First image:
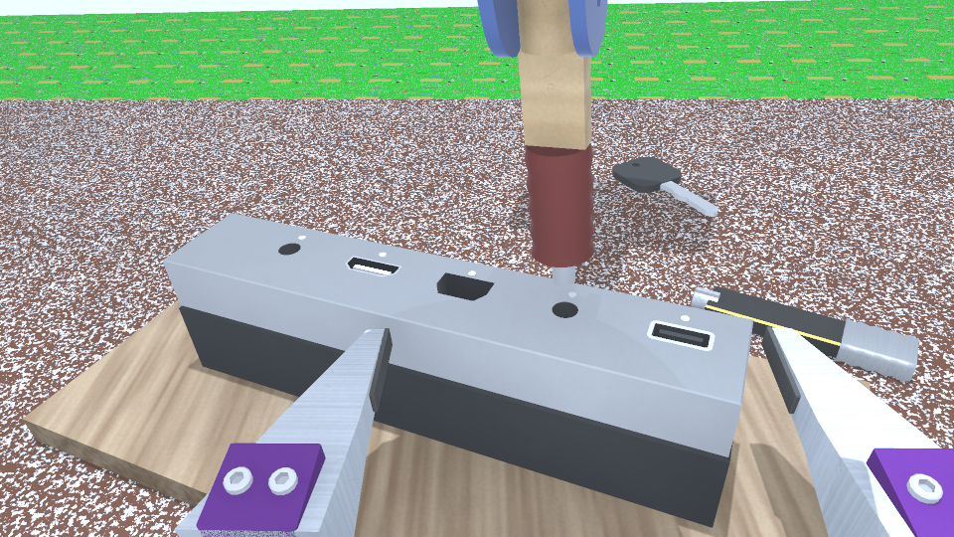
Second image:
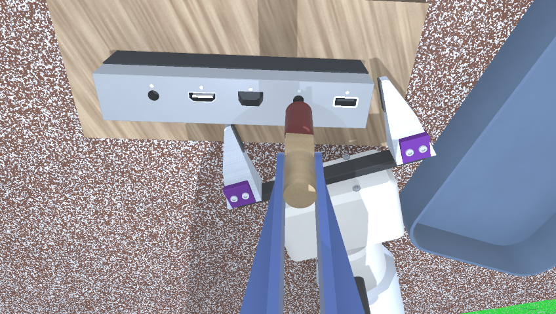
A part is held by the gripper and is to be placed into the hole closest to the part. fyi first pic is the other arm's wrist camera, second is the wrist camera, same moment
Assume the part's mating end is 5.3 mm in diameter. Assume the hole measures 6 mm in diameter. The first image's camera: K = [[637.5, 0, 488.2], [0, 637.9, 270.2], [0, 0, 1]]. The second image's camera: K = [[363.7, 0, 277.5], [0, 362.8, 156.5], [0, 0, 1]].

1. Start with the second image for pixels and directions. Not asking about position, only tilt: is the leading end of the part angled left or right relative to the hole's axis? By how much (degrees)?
Right, 4°
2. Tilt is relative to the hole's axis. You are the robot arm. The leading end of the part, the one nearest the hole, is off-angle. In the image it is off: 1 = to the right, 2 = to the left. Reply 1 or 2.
1
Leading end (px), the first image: (564, 280)
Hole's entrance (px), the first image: (565, 309)
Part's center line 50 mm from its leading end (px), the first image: (554, 62)
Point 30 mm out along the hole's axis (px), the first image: (568, 198)
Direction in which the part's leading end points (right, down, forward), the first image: [0.10, 0.83, 0.55]
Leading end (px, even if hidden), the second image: (298, 106)
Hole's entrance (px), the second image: (298, 100)
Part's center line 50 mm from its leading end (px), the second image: (299, 156)
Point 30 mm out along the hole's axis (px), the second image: (302, 125)
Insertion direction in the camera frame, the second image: [-0.02, -0.54, 0.84]
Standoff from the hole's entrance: 8.4 mm
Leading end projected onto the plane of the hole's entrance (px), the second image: (297, 100)
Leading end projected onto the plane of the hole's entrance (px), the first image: (563, 309)
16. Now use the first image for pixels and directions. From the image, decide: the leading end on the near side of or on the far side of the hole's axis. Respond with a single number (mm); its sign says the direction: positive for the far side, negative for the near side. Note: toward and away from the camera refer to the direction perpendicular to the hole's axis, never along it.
0.2
